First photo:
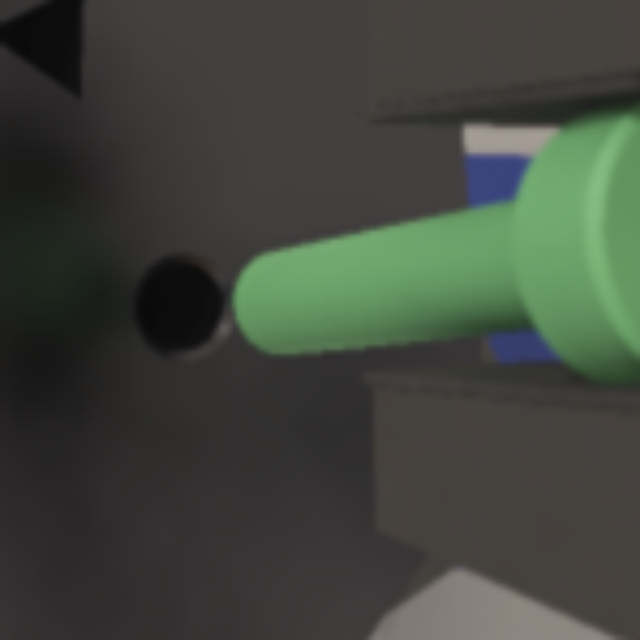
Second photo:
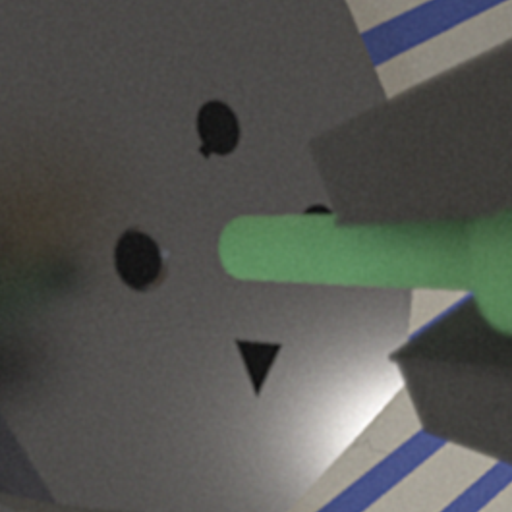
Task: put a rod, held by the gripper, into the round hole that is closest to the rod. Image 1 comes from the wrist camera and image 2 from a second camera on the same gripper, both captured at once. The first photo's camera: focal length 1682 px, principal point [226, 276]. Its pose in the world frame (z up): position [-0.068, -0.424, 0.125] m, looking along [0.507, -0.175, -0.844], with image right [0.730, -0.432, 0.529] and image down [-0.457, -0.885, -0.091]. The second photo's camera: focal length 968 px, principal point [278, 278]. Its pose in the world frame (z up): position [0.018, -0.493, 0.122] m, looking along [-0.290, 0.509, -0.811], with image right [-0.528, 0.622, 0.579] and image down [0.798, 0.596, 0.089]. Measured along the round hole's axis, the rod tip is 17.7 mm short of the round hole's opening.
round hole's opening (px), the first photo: [184, 307]
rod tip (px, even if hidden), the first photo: [277, 303]
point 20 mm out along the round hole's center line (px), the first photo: [295, 314]
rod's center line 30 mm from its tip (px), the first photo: [567, 258]
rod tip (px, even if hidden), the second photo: [241, 247]
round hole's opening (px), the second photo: [142, 258]
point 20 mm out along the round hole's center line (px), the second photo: [252, 240]
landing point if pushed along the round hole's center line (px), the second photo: [145, 262]
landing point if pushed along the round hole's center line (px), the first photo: [182, 299]
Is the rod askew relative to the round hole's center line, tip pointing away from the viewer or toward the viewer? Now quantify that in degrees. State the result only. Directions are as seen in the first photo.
toward, 4°
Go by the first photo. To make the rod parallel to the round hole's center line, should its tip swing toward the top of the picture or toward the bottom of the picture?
up
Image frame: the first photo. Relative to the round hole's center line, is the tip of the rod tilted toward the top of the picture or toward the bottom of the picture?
down
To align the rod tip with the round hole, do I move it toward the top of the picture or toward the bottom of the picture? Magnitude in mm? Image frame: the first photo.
down, 0.6 mm
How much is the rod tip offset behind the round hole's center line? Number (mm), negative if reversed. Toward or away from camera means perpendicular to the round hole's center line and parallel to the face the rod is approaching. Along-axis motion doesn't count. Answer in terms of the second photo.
+0.3
